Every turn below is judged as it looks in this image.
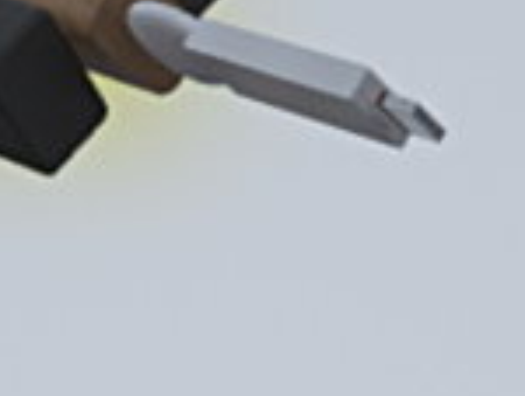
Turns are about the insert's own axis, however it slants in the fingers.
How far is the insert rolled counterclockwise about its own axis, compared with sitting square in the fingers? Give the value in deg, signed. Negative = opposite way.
14.8
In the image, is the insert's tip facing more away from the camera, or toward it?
Toward
